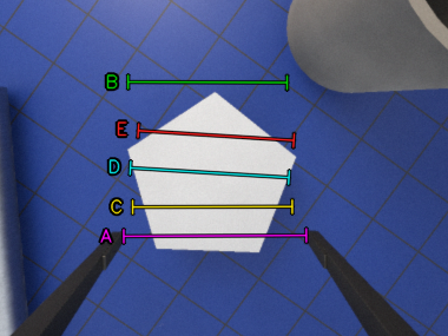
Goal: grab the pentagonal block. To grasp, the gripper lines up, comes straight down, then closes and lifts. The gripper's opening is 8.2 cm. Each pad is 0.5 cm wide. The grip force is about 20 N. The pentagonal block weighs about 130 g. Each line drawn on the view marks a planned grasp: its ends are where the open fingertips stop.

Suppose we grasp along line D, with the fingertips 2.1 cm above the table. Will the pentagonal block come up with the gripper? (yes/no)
yes
